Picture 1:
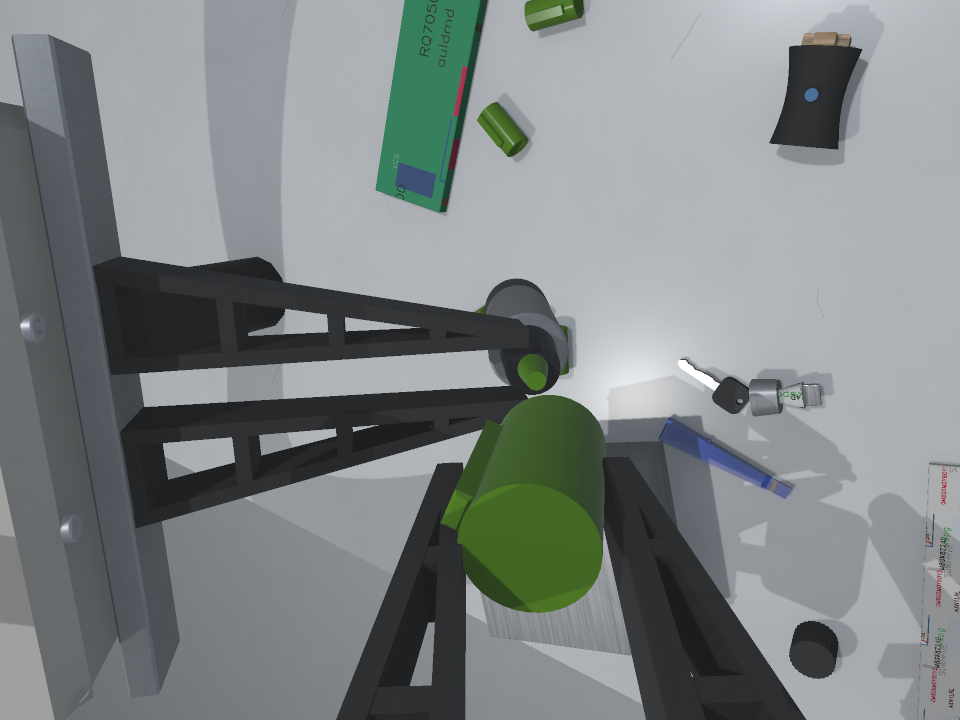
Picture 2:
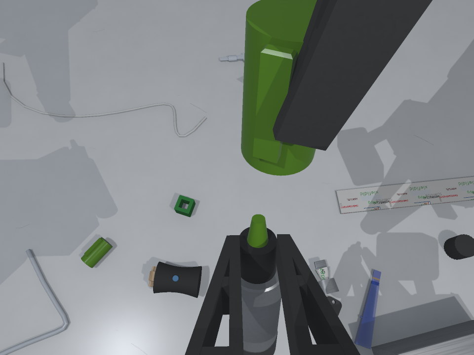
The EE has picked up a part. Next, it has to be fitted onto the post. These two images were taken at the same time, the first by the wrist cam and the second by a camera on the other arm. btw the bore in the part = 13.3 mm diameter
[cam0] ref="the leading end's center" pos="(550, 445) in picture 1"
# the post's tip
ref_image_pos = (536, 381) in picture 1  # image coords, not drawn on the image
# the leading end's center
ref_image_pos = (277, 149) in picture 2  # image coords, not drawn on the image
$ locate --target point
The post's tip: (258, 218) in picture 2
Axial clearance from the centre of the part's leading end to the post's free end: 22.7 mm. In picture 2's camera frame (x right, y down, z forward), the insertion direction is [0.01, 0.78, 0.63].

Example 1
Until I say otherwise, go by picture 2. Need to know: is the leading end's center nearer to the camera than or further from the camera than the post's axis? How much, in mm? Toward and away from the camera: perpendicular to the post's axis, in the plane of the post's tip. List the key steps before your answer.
Picture 2: leading end at (277, 149), post at (258, 218)
Picture 1: leading end at (550, 445), post at (536, 381)
Let g be the gap along the axis, d the offset away from picture 2's camera, and s the offset to the right in picture 2
s ≈ 3.8 mm
In picture 2 it looks 16.6 mm out along the axis: 0.7 g + 0.71 d - 0.02 s = 16.6
In picture 1 it looks -0.5 mm across the axis (right is positive): 0.93 d - 0.38 s = -0.5
Solving: g = 22.8 mm, d = 1.0 mm
Answer: further, 1.0 mm

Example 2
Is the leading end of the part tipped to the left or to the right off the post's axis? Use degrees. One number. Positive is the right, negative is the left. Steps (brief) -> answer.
Leading end at (277, 149)
30 mm back along its center line: (296, 24)
If it were straight, that would be at (287, 12)
The difference has a component of 8.2 px to the right
At about 5.69 px/mm, that's 8.2 / 5.69 = 1.4 mm
Its back end leans asin(1.4 / 30) = 3° that way, so its leading end points to the left
Answer: -3

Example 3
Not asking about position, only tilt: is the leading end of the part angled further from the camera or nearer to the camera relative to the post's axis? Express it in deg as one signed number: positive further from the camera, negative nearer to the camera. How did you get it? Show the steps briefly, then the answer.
If it were straight, the part would be seen about 56° from end-on
It's seen about 46° from end-on
Its back end leans 56 - 46 = 10° nearer to the camera, so its leading end points further from the camera
Answer: 10
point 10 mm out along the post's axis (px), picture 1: (541, 397)
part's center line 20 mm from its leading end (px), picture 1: (538, 504)
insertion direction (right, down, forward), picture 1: [0.00, -0.26, 0.96]
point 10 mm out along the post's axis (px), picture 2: (259, 191)
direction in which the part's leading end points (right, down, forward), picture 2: [-0.02, 0.65, 0.76]
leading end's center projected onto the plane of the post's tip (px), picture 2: (272, 217)
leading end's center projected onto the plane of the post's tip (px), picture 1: (538, 400)
